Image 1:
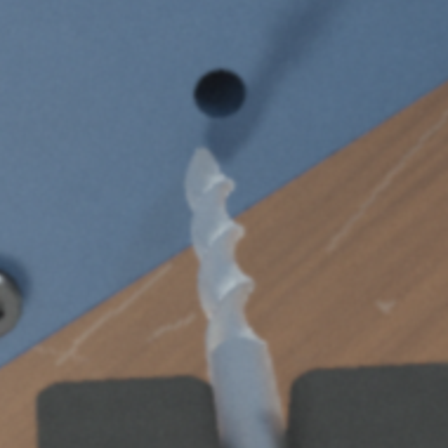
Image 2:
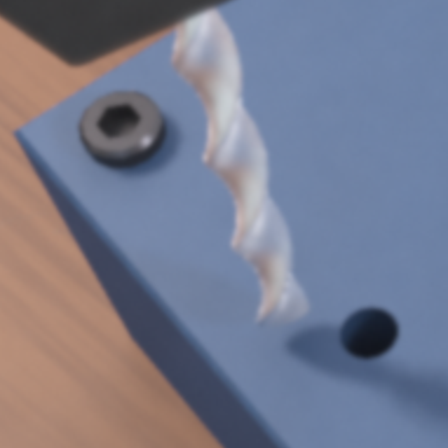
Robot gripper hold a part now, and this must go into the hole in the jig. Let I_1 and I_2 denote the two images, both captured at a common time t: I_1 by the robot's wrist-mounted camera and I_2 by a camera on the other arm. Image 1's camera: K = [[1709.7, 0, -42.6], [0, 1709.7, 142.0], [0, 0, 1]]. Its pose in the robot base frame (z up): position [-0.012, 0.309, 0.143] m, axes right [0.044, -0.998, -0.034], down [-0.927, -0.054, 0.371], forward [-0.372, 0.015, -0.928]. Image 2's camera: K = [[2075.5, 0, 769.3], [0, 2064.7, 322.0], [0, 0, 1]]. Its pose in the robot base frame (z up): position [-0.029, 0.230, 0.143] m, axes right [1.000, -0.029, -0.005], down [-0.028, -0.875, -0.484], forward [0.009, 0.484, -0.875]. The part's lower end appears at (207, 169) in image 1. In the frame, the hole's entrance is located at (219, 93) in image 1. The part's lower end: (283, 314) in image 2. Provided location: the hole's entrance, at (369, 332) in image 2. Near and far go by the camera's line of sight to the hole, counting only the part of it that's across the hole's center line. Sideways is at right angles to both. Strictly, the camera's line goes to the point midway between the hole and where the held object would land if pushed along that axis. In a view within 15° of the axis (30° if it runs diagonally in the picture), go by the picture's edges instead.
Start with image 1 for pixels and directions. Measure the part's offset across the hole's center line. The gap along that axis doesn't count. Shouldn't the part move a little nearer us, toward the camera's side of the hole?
Yes

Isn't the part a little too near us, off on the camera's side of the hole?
No

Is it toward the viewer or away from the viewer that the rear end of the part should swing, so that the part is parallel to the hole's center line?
away

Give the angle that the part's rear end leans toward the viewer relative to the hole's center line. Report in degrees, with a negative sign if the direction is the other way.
3

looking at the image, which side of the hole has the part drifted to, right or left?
left

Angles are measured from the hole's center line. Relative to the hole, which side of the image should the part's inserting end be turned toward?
Left

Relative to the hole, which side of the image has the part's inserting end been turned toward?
Right
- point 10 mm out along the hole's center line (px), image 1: (236, 146)
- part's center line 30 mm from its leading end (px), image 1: (238, 358)
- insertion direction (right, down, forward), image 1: [0.03, -0.37, 0.93]
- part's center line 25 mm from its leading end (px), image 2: (205, 60)
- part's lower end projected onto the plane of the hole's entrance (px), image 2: (288, 327)
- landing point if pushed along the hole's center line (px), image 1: (204, 159)

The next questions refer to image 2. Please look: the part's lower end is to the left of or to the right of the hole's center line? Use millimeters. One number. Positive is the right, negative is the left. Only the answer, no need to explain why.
-4
